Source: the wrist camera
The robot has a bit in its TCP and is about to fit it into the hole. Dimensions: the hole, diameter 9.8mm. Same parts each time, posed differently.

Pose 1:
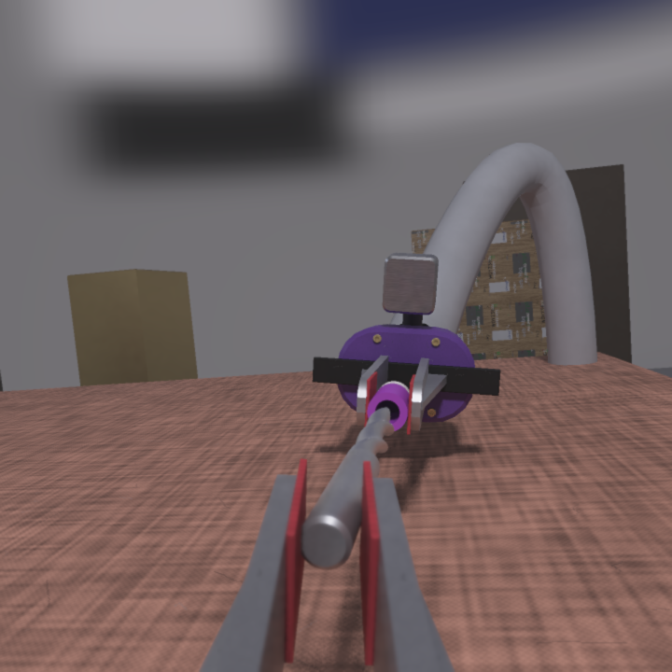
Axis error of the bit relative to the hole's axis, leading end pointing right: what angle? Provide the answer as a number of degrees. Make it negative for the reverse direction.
0
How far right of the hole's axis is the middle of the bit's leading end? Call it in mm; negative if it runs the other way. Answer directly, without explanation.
1
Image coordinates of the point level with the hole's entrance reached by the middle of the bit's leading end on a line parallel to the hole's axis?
(390, 406)
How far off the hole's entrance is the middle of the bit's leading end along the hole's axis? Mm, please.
Unclear from nearly end-on: about 21 to 45 mm. A side view would help.

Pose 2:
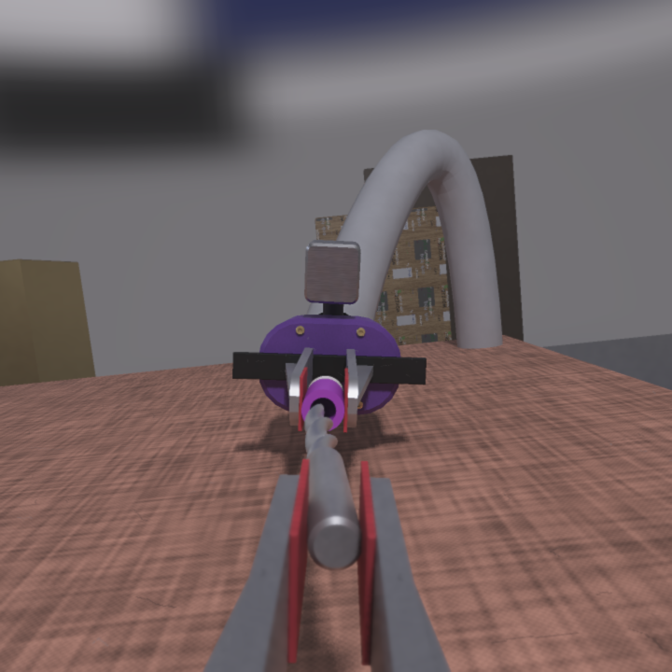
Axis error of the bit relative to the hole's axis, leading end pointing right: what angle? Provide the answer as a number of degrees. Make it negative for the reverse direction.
-4
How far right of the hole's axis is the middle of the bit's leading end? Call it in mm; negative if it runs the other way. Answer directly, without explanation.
-1
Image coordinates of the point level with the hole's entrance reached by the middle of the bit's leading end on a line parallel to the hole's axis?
(319, 409)
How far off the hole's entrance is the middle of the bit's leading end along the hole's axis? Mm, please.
Unclear from nearly end-on: about 6 to 28 mm. A side view would help.
